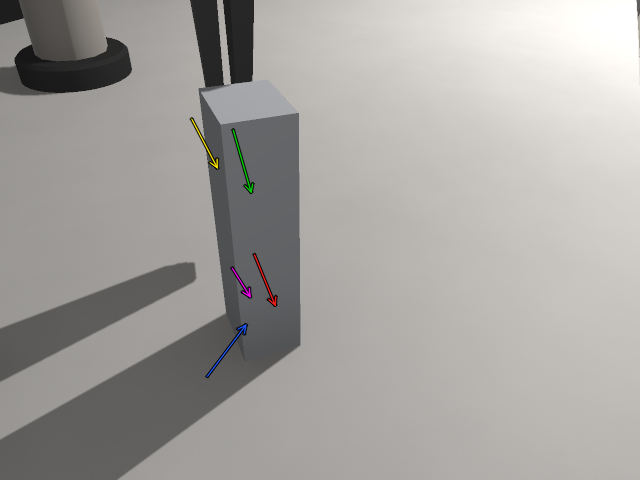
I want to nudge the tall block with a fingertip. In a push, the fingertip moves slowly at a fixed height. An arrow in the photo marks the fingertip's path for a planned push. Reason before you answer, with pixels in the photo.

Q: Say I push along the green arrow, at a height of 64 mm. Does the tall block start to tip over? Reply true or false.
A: Center of mass: (255, 232)
Path: (233, 129) to (251, 192)
The push is 64 mm up, and the edge of the base is 15 mm past the center of mass.
Tipping takes table friction over about 0.2, and most tables have more.
Answer: true
